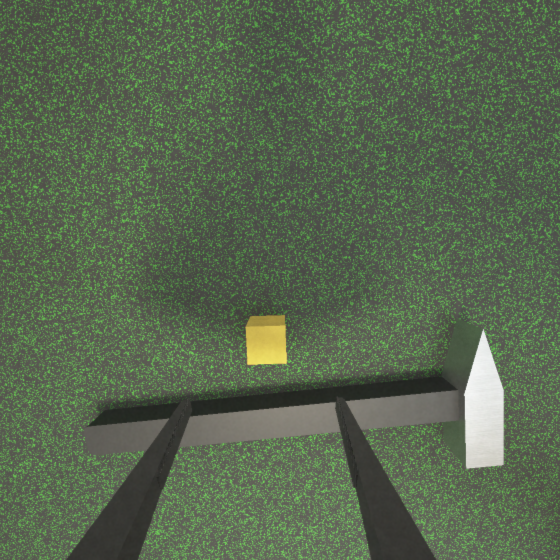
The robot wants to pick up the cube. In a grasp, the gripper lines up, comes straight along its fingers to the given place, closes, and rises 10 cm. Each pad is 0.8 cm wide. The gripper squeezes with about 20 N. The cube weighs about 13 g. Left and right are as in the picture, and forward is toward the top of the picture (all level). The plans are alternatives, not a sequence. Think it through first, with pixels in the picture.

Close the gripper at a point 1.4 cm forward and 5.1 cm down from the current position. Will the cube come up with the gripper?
Open fingertips: (216, 338) and (319, 336)
Their height above the table: 1.2 cm
Way in: clear.
The fingers overlap it by 1.4 cm from their tips.
Width at the pads: 2.3 cm
Once gripped, the pads press on it head-on.
Weight: about 13 g
Center of mass: (267, 338)
The pads can hold that.
Answer: Yes.

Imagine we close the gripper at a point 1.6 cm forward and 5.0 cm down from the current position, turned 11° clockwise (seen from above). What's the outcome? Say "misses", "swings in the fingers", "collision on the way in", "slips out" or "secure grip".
Open fingertips: (216, 326) and (319, 344)
Their height above the table: 1.3 cm
Way in: clear.
The fingers overlap it by 1.3 cm from their tips.
Width at the pads: 2.6 cm
Once gripped, the pads press on it about 10° from head-on.
Weight: about 13 g
Center of mass: (267, 338)
The pads can hold that.
Answer: secure grip

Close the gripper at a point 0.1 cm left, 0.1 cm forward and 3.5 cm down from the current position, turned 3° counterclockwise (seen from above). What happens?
Open fingertips: (209, 371) and (321, 364)
Their height above the table: 2.9 cm
Way in: clear.
Between the pads: nothing. They close 0.4 cm short of it.
Answer: The fingers miss it, and close on air.

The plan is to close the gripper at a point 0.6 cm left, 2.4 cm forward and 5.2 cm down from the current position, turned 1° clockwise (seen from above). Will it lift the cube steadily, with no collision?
Open fingertips: (207, 321) and (310, 321)
Their height above the table: 1.1 cm
Way in: clear.
The fingers overlap it by 1.4 cm from their tips.
Width at the pads: 2.4 cm
Once gripped, the pads press on it head-on.
Weight: about 13 g
Center of mass: (267, 338)
The pads can hold that.
Answer: Yes

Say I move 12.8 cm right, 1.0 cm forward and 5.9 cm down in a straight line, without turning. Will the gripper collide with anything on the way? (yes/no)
Path of the gripper's tip: (263, 403) to (455, 338)
Height above the table: 6.3 cm to 0.4 cm
After 10.0 cm, a finger hits the hammer at (474, 360).
Answer: yes
